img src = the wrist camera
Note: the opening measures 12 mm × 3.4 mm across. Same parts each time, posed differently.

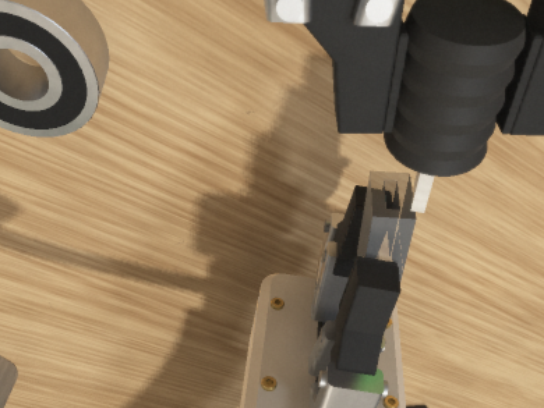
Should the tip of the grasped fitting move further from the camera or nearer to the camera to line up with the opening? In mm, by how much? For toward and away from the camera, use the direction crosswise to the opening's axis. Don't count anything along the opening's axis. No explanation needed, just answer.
4 mm further

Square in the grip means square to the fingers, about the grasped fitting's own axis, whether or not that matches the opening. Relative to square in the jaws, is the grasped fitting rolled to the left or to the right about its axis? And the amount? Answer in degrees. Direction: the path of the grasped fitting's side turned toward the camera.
14 degrees left

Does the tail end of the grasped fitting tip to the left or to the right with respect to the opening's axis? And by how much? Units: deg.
1 degree right

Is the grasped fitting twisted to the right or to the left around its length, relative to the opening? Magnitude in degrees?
9 degrees left
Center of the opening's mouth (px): (392, 193)
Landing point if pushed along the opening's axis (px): (416, 208)
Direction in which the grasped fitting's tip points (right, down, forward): [-0.03, 0.68, 0.73]
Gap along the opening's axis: 3 mm

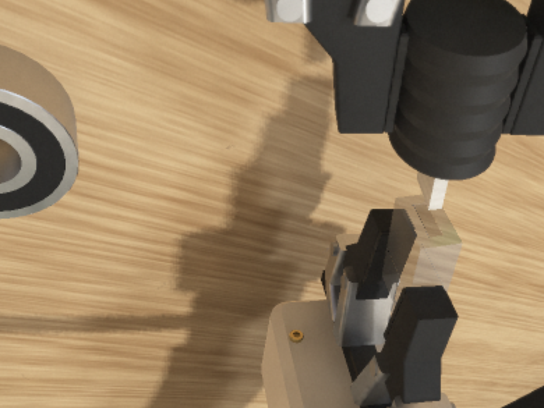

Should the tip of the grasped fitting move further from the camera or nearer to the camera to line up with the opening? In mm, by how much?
2 mm nearer

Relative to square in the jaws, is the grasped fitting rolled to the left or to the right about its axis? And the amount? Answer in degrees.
4 degrees right

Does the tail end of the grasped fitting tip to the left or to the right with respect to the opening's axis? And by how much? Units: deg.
1 degree left

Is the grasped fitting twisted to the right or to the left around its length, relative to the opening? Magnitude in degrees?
6 degrees left

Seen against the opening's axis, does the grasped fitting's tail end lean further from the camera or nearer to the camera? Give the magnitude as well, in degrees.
3 degrees nearer
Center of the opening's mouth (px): (427, 219)
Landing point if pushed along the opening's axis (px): (424, 212)
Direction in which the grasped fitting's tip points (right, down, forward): [0.05, 0.63, 0.78]
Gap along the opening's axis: 6 mm

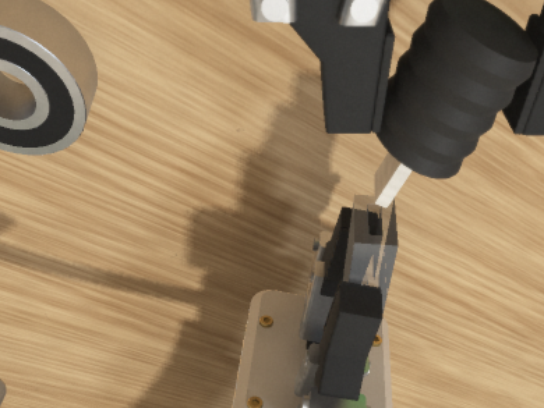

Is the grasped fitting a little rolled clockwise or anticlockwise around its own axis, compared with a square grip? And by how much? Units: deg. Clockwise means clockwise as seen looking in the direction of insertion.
7 degrees clockwise

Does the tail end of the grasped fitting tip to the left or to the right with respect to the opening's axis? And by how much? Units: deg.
20 degrees right

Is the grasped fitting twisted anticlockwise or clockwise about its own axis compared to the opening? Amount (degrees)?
1 degree clockwise
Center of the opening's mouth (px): (375, 218)
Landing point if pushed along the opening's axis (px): (375, 218)
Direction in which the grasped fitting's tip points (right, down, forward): [-0.36, 0.62, 0.70]
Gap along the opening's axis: 8 mm

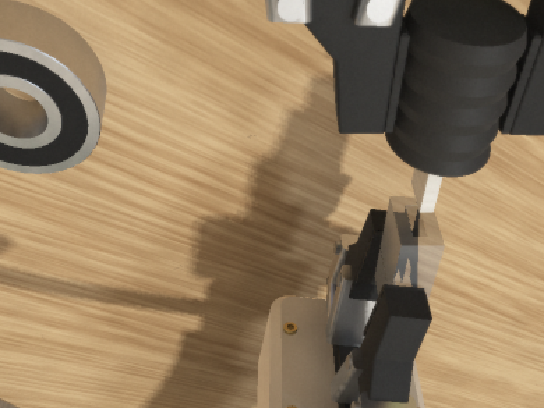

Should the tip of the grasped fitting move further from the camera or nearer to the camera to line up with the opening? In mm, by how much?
0 mm

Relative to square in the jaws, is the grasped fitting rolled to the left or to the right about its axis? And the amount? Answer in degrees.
0 degrees

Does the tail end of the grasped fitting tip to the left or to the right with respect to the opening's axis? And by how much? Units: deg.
0 degrees

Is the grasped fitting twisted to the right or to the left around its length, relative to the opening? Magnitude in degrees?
0 degrees

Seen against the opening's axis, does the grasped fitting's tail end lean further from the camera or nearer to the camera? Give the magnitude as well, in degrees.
0 degrees
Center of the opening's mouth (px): (416, 220)
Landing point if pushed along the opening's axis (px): (416, 220)
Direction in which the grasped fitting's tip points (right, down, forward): [-0.01, 0.68, 0.73]
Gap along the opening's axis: 7 mm
